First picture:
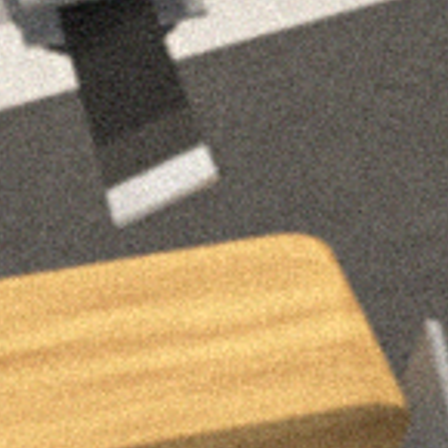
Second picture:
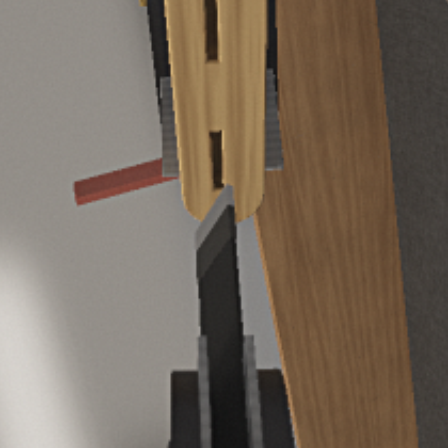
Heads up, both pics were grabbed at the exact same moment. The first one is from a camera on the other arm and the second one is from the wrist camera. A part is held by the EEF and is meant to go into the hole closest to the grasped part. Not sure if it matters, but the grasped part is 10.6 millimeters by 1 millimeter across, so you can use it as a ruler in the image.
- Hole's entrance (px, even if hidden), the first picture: (191,289)
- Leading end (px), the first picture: (166,201)
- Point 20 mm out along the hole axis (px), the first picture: (134,141)
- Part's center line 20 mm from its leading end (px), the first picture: (122,67)
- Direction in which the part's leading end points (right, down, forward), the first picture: [0.17, 0.76, -0.63]
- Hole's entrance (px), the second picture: (217,161)
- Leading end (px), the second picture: (213,210)
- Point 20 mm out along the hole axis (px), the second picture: (224,256)
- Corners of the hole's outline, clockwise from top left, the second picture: (211,132), (221,131), (223,189), (214,190)
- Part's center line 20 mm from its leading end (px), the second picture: (219,320)
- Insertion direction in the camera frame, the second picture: [-0.01, -0.77, 0.64]
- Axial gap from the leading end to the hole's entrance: 10.2 mm
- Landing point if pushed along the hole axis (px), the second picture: (210,164)
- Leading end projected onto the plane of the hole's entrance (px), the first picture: (197,280)

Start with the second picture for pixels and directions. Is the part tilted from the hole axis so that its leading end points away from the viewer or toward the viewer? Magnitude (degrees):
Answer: 2 degrees toward

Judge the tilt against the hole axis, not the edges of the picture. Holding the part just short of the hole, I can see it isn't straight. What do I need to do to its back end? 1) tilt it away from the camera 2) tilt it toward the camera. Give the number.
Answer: 2

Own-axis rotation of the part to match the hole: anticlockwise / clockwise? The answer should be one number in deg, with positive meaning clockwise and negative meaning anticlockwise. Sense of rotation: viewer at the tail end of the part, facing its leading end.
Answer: -27

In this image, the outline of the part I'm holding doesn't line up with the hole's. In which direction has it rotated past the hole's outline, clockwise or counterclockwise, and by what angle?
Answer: Clockwise, 27°.

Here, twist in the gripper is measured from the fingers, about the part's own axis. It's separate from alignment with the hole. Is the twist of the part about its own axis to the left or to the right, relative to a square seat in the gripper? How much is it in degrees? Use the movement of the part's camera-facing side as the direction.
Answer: 24 degrees right

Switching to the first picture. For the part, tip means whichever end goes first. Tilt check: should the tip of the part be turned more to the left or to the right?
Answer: right

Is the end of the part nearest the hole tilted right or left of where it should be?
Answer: left
